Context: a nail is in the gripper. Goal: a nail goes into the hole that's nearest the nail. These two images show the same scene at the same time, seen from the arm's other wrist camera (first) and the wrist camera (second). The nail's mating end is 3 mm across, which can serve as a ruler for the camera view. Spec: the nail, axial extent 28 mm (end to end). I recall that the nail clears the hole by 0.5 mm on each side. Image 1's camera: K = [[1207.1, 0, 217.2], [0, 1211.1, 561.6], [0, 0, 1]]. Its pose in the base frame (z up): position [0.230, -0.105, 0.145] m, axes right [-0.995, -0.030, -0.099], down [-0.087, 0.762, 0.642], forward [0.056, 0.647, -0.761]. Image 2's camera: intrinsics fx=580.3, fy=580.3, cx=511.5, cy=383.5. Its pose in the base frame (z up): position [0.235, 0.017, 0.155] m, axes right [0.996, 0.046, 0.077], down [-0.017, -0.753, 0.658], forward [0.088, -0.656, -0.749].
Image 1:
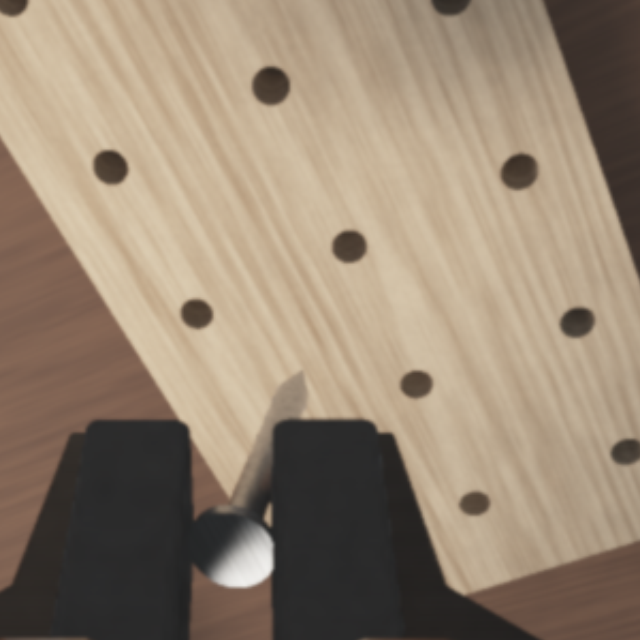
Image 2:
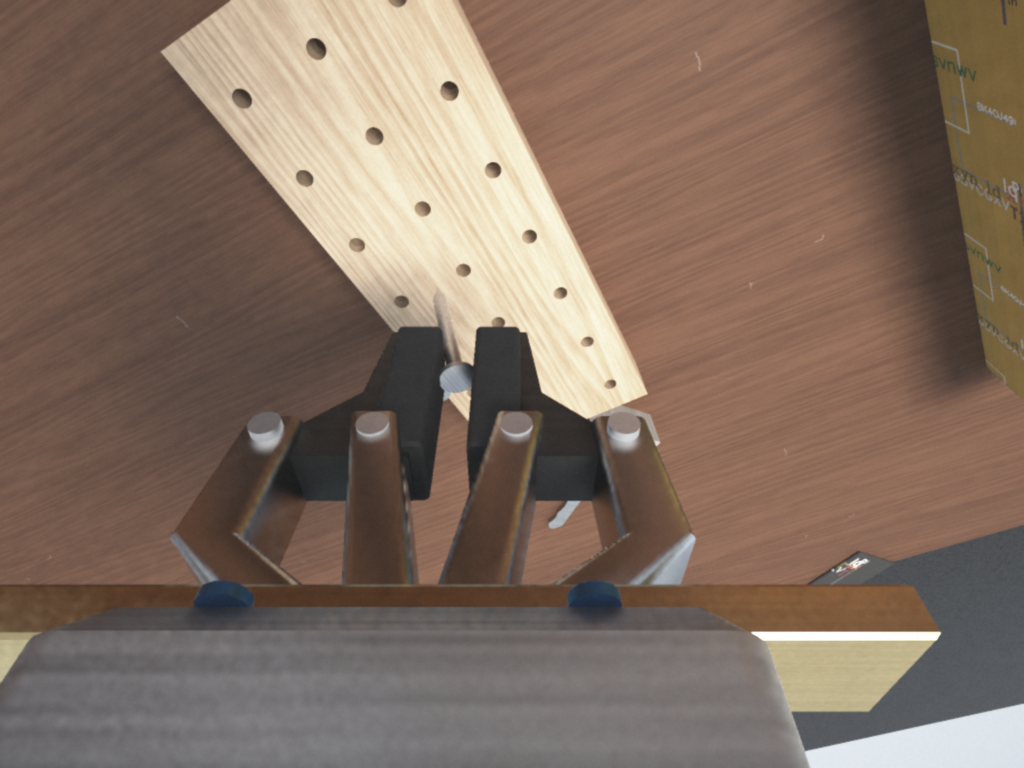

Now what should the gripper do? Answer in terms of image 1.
Swing the nail's tail end 8 degrees to the right and 3 degrees away from the viewer, pivoting on its tip. Move the nail 4.0 mm to the right and 2.8 mm away from the viewer. Then push it straight in.
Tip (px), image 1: (301, 372)
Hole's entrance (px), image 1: (349, 246)
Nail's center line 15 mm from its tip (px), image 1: (267, 458)
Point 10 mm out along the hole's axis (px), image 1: (347, 289)
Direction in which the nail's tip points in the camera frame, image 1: [0.24, -0.58, 0.78]
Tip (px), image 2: (437, 287)
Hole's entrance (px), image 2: (422, 209)
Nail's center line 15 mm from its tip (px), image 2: (447, 332)
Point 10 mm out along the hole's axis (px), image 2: (421, 227)
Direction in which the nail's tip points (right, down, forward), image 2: [-0.22, -0.69, 0.69]
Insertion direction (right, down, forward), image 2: [-0.08, -0.66, 0.75]
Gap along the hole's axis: 31.9 mm
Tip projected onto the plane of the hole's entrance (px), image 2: (439, 219)
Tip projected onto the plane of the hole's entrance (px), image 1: (314, 221)
